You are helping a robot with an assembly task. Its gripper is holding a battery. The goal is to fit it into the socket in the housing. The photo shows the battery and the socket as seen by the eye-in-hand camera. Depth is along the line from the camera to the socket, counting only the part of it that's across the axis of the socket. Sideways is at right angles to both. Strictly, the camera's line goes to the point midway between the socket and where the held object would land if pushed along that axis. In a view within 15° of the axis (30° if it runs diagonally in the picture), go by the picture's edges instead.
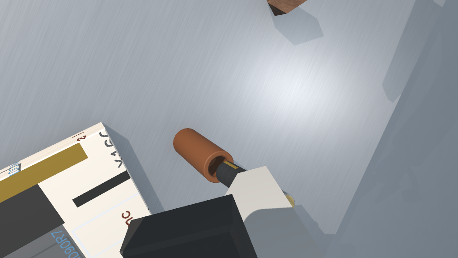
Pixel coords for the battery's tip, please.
[225, 171]
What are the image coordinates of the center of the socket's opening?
[219, 167]
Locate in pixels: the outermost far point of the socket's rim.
[226, 172]
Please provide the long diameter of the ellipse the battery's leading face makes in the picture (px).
22 px
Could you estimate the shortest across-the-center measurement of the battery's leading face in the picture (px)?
18 px
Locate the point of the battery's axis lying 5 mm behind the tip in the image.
[230, 175]
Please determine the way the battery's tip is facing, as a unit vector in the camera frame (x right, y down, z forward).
[-0.48, -0.18, 0.86]
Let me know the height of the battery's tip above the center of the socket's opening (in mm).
6.2 mm
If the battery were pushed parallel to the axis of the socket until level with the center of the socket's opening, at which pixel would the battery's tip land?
[219, 167]
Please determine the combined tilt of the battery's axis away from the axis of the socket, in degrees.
5 degrees
